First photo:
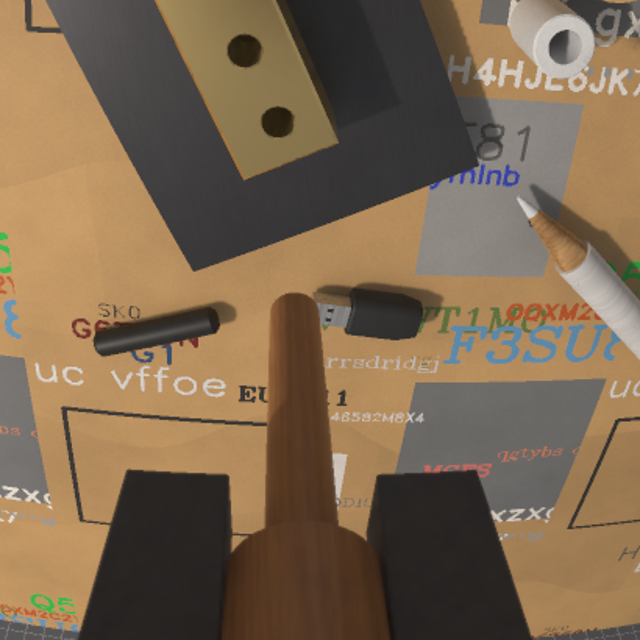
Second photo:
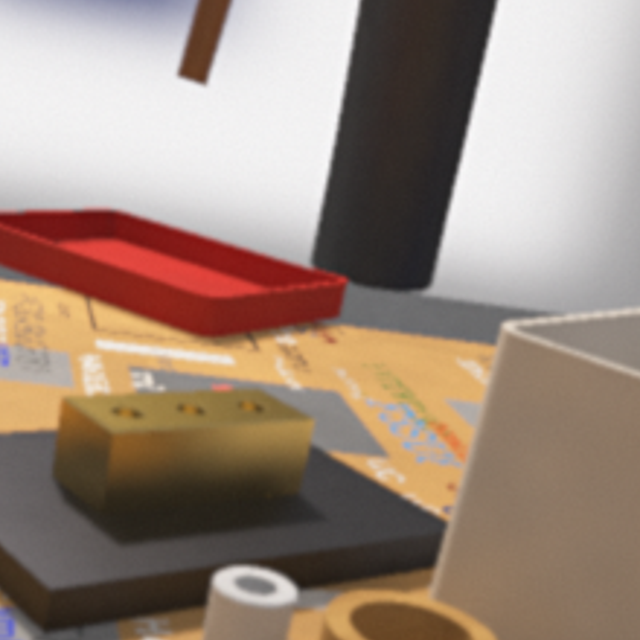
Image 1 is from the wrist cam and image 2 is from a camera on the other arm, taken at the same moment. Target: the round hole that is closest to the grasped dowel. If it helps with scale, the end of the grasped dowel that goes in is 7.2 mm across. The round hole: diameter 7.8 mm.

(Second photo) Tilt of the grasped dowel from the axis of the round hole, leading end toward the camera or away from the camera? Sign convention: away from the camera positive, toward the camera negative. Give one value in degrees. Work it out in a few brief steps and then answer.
If it were straight, the grasped dowel would be seen about 87° from end-on
It's seen about 88° from end-on
Its tail end leans 88 - 87 = 1° away from the camera, so its leading end points toward the camera
Final answer: -1
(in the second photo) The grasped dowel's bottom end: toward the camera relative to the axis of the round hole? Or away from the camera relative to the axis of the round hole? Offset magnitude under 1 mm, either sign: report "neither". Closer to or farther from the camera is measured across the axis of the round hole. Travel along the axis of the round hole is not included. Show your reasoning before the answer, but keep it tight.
The second photo: leading end at (191, 81), round hole at (127, 412)
The first photo: leading end at (294, 314), round hole at (278, 123)
Let g be the gap along the axis, d the offset away from the second photo's camera, and s the offset to the right in the second photo
s ≈ 3.0 mm
In the second photo it looks 72.5 mm out along the axis: 0.95 g + 0.31 d = 72.5
In the first photo it looks 2.6 mm across the axis (right is positive): -0.98 d + 0.2 s = 2.6
Solving: g = 77.0 mm, d = -2.0 mm
Final answer: Toward
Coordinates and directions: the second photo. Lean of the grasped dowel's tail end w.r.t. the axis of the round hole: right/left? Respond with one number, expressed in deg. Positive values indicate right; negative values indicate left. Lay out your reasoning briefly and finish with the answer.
Leading end at (191, 81)
10 mm back along its center line: (205, 34)
If it were straight, that would be at (198, 32)
The difference has a component of 6.6 px right
At about 4.69 px/mm, that's 6.6 / 4.69 = 1.4 mm
Its tail end leans asin(1.4 / 10) = 8° that way, so its leading end points left
Final answer: 8
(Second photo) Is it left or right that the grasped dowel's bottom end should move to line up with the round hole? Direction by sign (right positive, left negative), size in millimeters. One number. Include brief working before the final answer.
Leading end at (191, 81), round hole at (127, 412)
Gap along the axis ≈ 76.8 mm
Pushed straight in, it lands at (139, 416)
Its miss has a component of 12.2 px right
Scale that way ≈ 4.13 px/mm
Offset = 12.2 / 4.13 = 3.0 mm
Final answer: -3.0
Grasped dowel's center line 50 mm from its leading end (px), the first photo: (303, 567)
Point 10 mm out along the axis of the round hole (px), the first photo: (277, 140)
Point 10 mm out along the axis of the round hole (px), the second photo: (133, 372)
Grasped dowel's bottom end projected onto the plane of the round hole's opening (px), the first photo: (289, 113)
